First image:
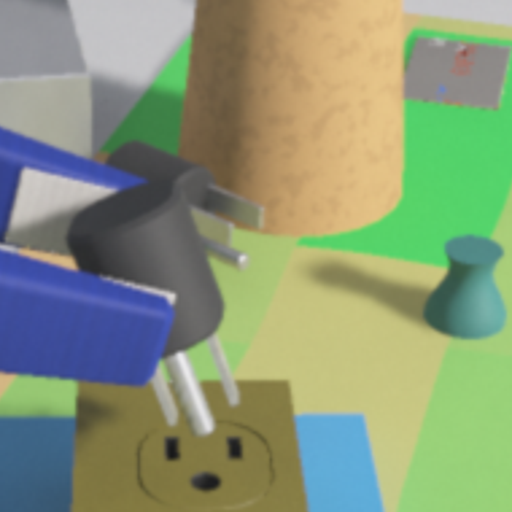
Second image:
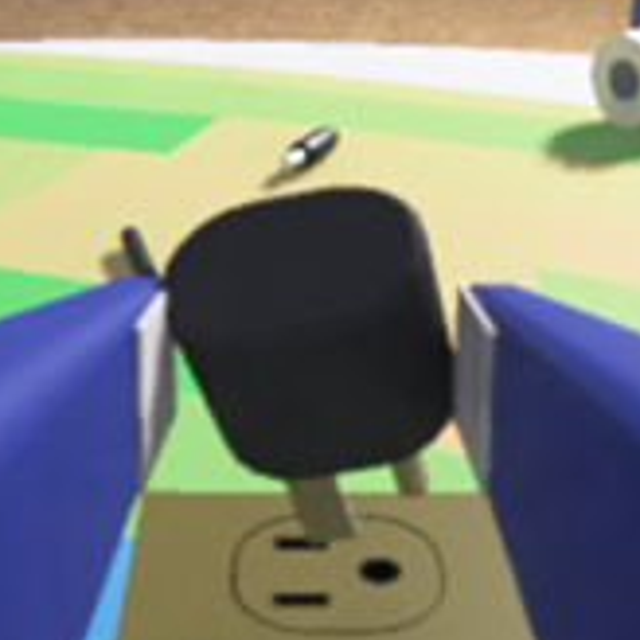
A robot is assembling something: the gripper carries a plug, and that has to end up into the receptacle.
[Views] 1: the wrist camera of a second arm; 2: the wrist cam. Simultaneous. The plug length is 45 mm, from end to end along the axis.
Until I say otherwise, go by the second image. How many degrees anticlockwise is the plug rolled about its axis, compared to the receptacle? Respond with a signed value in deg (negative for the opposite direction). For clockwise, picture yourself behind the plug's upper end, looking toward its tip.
-1

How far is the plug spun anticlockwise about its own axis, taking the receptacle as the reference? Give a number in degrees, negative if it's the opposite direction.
-1

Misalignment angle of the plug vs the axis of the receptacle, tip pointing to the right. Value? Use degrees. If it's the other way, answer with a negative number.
+13

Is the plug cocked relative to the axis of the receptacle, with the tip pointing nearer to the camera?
no

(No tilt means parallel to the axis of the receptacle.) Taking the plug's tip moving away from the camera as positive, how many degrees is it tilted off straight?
22°

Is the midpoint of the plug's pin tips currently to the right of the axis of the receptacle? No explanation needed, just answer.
yes

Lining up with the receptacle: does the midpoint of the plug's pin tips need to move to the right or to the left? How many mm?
left, 4.1 mm

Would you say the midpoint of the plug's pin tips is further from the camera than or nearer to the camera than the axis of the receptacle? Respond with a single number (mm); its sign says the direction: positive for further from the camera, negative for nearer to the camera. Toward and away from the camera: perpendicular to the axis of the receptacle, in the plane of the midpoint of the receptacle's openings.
-0.3
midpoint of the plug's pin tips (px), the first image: (204, 420)
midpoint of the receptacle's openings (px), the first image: (204, 463)
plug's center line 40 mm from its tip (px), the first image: (131, 230)
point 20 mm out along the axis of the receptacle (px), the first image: (206, 381)
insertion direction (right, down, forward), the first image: [-0.01, 0.80, 0.60]
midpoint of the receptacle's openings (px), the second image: (337, 570)
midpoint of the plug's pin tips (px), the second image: (370, 492)
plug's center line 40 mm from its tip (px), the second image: (299, 287)
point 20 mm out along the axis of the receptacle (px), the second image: (340, 449)
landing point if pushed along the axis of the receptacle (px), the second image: (367, 573)
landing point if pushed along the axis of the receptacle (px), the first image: (202, 476)

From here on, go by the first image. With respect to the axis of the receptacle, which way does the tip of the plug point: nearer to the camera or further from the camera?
nearer

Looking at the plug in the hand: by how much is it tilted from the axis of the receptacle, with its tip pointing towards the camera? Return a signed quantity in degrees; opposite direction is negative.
+14
